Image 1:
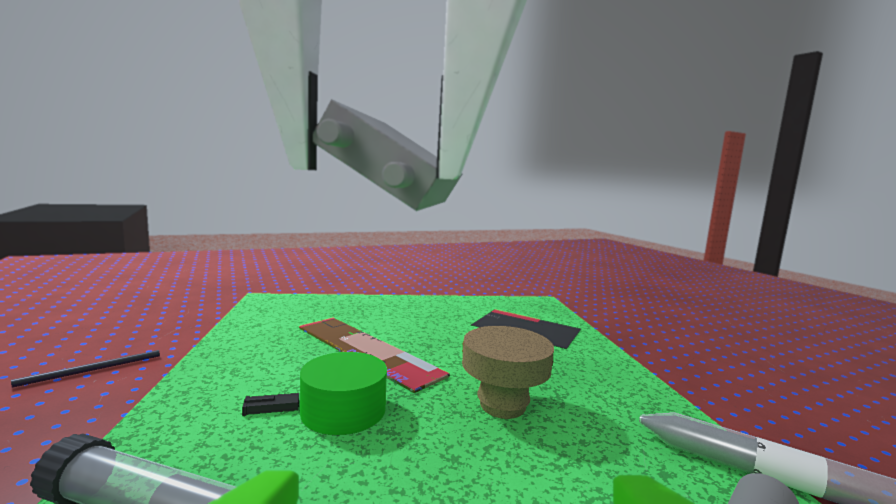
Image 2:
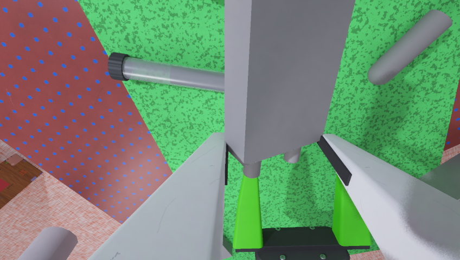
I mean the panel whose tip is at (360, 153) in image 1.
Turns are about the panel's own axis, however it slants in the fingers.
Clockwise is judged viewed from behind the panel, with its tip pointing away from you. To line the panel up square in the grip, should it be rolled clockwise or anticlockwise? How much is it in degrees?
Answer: 29° clockwise
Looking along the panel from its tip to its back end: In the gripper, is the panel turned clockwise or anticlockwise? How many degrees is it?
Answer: 29° clockwise
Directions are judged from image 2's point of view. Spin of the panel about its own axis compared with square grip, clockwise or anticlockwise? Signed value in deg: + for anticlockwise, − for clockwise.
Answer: 29
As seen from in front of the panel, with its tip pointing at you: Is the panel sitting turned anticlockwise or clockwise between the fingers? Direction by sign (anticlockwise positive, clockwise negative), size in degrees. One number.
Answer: -29
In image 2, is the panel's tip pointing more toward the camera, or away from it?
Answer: away
